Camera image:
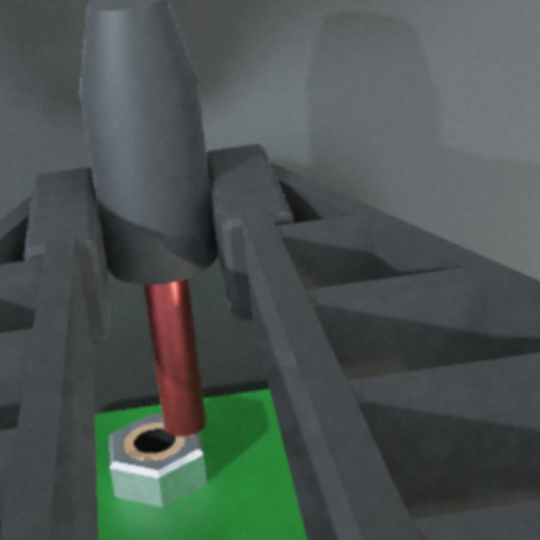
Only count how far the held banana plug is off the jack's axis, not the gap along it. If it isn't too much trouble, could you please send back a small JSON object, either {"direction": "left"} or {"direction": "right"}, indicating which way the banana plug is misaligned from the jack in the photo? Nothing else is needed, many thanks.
{"direction": "right"}

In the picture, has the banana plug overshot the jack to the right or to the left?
It has overshot to the right.

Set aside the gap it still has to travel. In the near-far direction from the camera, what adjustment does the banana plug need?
Move it farther from the camera.

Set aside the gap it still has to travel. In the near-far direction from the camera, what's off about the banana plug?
It's too near the camera.
